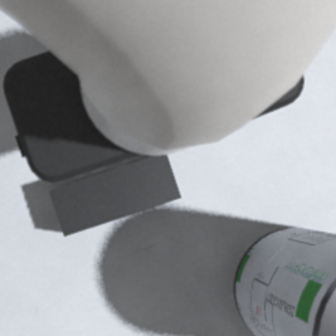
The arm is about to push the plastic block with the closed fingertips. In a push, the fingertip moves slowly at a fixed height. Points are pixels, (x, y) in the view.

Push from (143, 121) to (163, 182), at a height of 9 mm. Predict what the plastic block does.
It slides, and turns clockwise by about 35° (seen from above).
